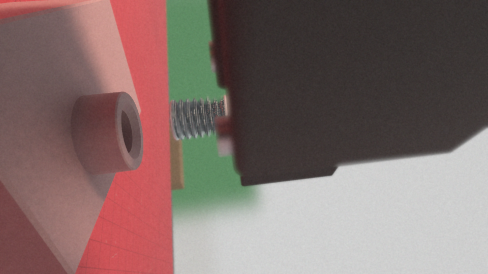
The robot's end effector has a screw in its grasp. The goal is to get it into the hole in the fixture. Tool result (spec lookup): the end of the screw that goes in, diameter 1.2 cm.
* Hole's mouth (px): (132, 130)
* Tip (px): (173, 120)
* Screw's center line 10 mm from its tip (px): (208, 116)
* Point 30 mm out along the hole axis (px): (233, 119)
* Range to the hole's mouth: 8.3 cm
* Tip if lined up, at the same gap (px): (175, 125)
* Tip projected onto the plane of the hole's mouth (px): (127, 125)
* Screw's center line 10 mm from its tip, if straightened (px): (208, 116)
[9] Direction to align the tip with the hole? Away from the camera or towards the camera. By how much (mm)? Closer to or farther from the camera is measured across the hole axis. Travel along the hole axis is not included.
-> Away, 3 mm
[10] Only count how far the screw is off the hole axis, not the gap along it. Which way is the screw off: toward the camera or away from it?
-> Toward the camera, 3 mm.
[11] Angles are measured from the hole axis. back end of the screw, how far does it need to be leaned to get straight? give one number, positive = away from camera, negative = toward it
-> +3°
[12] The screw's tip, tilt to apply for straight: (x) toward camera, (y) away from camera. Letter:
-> x
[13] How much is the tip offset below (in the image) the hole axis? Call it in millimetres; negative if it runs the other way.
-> -2
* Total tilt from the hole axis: 3°
